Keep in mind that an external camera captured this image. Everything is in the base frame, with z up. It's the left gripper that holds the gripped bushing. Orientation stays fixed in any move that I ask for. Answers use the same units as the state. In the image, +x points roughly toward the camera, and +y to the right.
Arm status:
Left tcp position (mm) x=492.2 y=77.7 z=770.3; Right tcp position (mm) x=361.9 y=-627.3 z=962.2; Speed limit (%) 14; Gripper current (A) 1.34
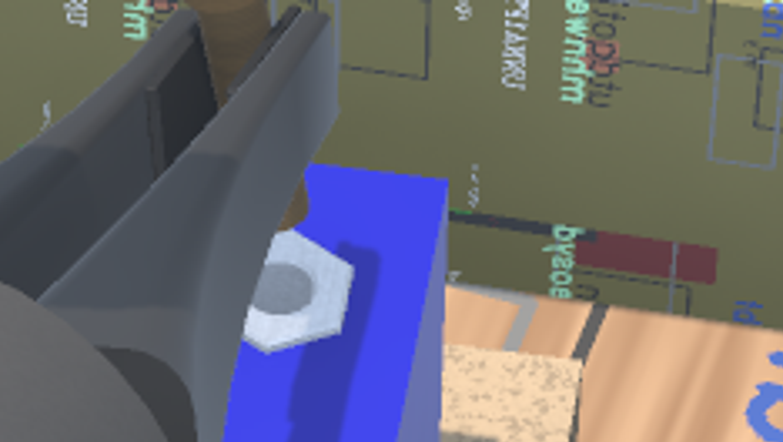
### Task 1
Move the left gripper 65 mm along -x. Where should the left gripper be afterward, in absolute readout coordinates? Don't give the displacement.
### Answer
x=427.2 y=77.7 z=770.3
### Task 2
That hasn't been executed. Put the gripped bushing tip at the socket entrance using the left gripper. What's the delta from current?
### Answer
x=-0.9 y=0.1 z=-12.3
